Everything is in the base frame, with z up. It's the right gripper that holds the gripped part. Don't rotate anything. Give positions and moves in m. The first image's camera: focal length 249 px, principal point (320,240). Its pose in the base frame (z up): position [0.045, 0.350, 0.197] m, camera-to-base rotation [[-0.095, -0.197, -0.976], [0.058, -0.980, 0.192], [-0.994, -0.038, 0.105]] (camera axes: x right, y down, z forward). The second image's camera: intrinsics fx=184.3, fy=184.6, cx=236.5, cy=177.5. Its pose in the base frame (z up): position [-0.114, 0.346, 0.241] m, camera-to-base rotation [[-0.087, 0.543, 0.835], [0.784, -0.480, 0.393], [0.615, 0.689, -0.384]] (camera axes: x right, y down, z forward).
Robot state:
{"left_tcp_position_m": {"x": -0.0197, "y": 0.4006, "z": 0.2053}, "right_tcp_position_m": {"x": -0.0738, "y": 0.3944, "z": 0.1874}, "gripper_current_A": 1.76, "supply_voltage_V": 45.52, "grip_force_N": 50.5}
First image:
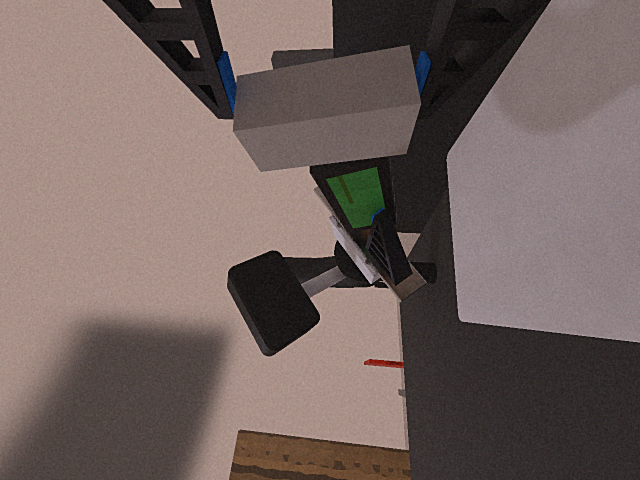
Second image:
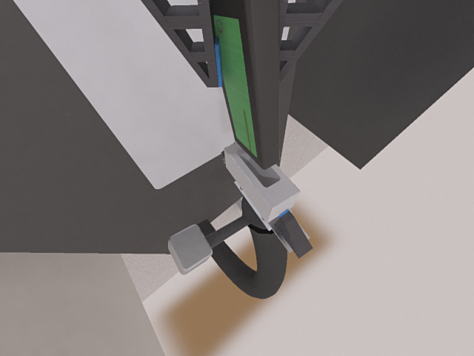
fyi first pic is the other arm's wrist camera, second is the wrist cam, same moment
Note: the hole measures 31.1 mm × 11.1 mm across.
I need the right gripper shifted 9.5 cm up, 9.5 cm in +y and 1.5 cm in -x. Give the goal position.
{"x": -0.0888, "y": 0.4894, "z": 0.2824}
